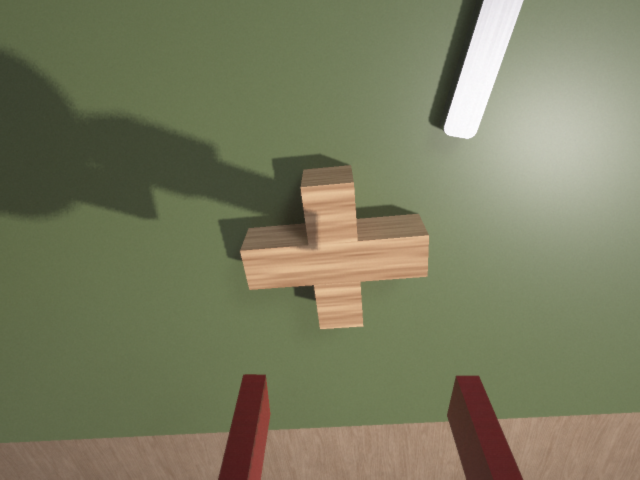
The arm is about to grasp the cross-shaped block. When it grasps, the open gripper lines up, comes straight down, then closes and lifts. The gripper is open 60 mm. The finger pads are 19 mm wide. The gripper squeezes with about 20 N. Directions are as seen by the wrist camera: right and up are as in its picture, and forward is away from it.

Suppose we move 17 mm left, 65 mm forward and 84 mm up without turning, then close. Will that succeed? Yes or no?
Yes

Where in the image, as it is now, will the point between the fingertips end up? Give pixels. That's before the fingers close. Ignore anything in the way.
(312, 174)

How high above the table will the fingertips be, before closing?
6 mm

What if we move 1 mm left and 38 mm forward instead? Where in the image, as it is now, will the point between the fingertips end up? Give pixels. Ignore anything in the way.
(348, 358)

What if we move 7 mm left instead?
(336, 394)
